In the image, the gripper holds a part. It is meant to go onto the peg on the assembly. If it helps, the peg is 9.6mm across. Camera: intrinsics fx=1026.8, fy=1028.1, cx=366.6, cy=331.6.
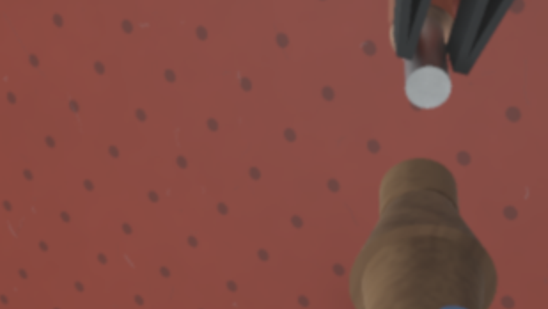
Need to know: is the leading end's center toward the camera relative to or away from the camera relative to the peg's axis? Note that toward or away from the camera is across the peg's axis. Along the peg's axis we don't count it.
Away
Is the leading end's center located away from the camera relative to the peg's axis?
Yes
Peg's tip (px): (428, 87)
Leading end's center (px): (418, 190)
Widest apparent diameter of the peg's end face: 45 px
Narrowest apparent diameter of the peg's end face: 41 px
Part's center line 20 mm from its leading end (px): (421, 251)
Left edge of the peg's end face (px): (405, 89)
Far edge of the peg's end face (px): (429, 107)
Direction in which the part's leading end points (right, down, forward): [0.01, -0.66, 0.75]
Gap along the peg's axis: 26.4 mm
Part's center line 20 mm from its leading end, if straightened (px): (422, 251)
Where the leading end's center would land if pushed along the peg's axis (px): (413, 122)
